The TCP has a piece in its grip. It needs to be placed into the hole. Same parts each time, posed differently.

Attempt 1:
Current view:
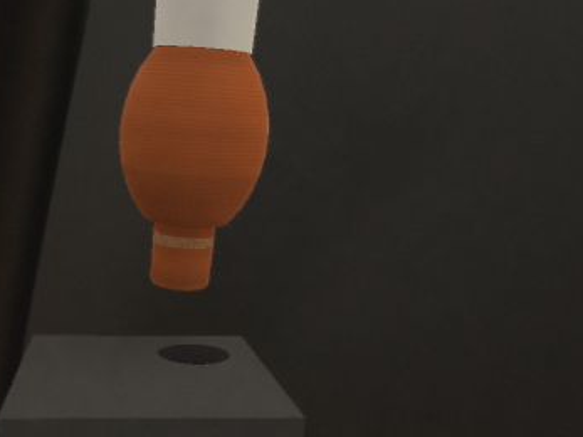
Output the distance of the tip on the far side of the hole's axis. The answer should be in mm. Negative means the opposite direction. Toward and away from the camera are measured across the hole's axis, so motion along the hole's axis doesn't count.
10.2

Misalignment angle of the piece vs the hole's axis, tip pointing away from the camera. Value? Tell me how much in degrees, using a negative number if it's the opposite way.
6
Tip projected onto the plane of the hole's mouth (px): [176, 335]

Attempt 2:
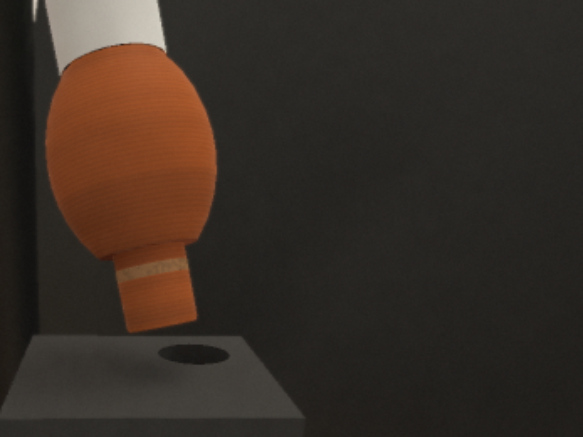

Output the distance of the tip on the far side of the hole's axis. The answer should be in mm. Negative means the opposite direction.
-9.3

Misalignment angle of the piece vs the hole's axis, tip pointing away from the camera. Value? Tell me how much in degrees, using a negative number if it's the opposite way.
-12
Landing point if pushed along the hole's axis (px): [161, 372]

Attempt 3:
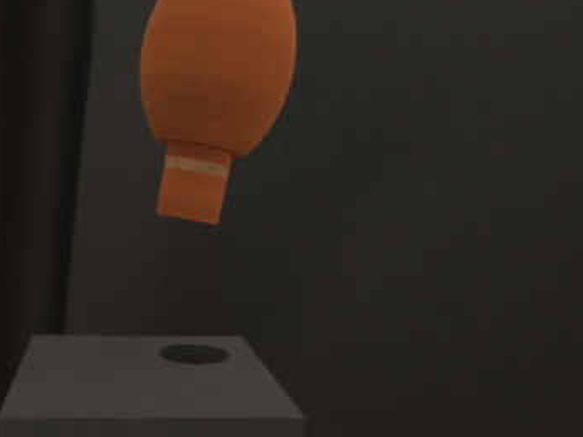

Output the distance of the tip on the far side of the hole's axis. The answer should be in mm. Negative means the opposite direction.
7.2

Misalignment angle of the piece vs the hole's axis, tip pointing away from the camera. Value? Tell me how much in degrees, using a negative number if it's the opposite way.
-4
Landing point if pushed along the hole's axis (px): [181, 340]

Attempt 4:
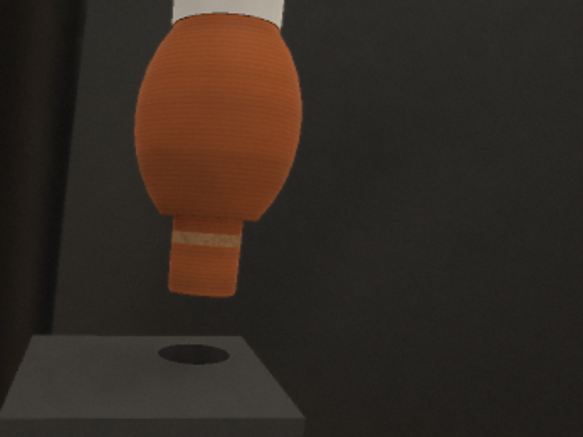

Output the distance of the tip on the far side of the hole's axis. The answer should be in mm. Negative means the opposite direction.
-2.8

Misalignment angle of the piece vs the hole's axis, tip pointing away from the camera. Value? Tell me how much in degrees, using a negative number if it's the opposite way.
-5
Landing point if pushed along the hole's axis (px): [197, 359]

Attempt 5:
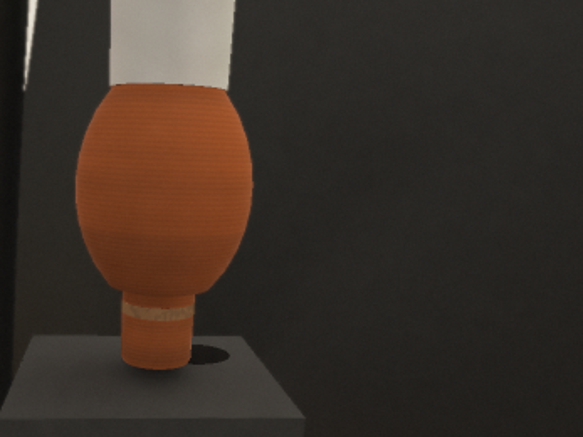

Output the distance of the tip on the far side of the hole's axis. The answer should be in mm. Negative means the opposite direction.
-9.3

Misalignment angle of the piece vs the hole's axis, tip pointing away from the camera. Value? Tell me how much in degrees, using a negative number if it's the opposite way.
2
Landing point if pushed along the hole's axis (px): [155, 371]

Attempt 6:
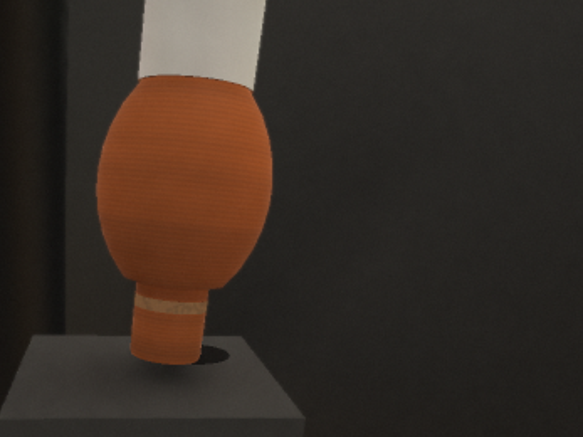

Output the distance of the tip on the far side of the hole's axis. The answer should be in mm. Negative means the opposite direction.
-9.7

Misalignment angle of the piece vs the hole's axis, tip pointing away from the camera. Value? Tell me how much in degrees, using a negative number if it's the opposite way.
-3
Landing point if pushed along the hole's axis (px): [164, 373]

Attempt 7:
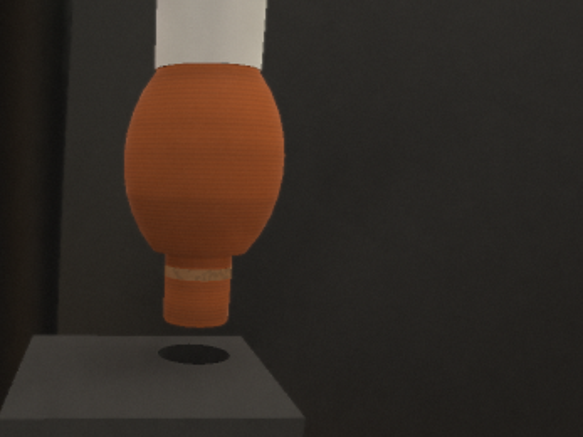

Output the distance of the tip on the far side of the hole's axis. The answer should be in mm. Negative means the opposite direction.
0.0

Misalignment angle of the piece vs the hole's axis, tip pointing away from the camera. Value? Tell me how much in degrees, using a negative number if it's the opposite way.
0
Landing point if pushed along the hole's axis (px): [193, 353]

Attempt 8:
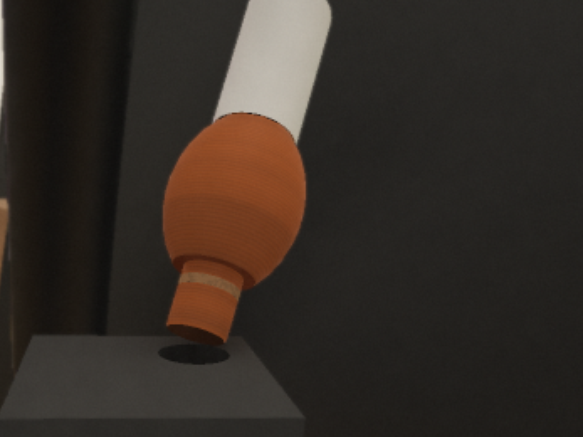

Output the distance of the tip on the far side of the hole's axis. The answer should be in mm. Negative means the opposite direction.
1.6

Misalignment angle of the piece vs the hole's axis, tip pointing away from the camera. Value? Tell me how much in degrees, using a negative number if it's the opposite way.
-29
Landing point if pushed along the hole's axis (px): [194, 350]
